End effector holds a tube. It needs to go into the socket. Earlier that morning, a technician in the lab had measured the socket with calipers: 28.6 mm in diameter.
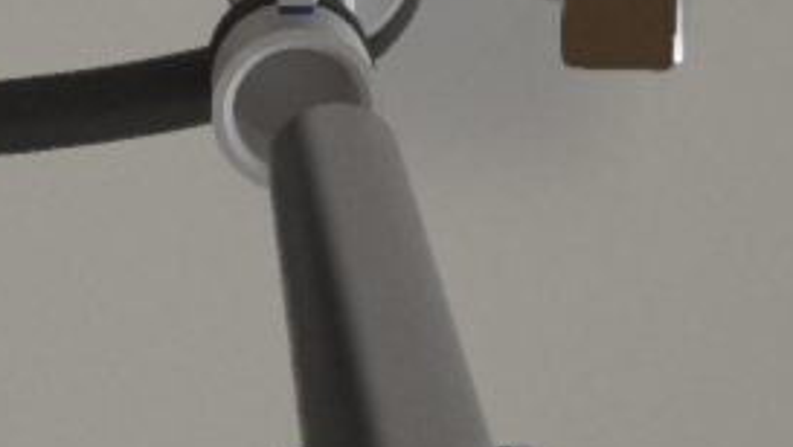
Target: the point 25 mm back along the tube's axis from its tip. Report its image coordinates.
(348, 230)
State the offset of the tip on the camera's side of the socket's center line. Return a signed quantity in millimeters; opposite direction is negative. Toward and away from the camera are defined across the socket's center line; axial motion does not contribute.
-1
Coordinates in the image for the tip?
(333, 163)
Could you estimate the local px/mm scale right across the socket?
4.6
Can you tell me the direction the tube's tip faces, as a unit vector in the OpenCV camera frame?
[0.01, -0.50, 0.86]
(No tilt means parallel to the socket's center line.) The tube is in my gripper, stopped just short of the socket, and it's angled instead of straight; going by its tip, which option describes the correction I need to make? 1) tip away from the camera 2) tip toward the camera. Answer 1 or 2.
1
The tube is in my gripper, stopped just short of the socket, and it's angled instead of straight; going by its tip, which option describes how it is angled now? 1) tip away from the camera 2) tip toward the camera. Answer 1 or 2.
2
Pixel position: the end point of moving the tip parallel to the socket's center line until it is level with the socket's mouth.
(320, 113)
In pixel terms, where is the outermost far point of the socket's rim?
(311, 173)
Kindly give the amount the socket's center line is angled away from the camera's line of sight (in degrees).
17
